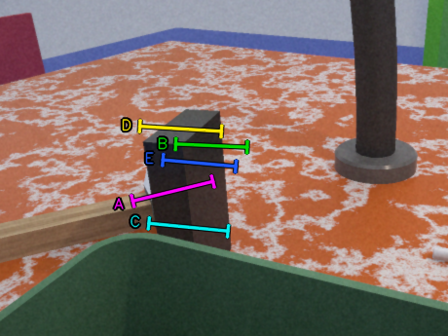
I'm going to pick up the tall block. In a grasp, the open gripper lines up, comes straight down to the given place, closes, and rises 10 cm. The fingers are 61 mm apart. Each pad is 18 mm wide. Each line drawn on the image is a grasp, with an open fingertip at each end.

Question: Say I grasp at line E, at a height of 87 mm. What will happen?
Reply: It's held firmly, and lifts cleanly.
